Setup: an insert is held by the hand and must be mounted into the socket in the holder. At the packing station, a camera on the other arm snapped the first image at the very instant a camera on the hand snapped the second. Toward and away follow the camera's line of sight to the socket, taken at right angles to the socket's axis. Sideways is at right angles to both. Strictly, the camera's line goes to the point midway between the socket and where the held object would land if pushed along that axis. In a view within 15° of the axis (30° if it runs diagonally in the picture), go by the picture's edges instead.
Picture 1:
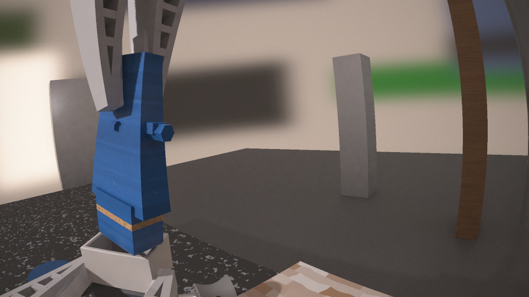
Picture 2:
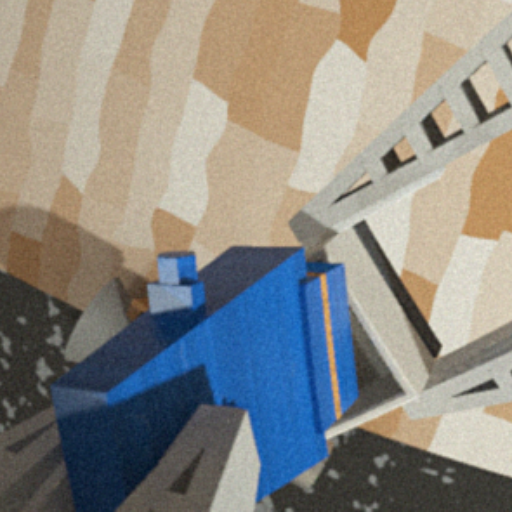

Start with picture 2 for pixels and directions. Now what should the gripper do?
Swing the insert's tail end 3 degrees to the right and 5 degrees toward the bottom of the picture, pivoting on its tip. Turn it 26 degrees anticlockwise, as seen from its tail end. Shift the insert 4.4 mm toward the bottom of the picture. Then guide it straight in.

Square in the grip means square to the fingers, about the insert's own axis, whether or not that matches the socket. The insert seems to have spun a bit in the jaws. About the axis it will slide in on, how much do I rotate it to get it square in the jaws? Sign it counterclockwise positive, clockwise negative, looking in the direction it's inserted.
-4°

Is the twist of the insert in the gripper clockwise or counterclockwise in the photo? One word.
counterclockwise
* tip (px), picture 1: (129, 238)
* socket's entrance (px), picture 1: (124, 240)
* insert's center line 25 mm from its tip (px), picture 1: (127, 168)
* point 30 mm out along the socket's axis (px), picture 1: (112, 158)
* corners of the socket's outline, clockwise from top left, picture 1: (86, 245), (108, 228), (161, 234), (145, 255)
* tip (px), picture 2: (314, 328)
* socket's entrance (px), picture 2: (321, 349)
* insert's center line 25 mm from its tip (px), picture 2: (245, 377)
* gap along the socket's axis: 2.3 mm
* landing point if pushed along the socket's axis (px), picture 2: (318, 323)
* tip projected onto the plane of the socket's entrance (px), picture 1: (130, 244)
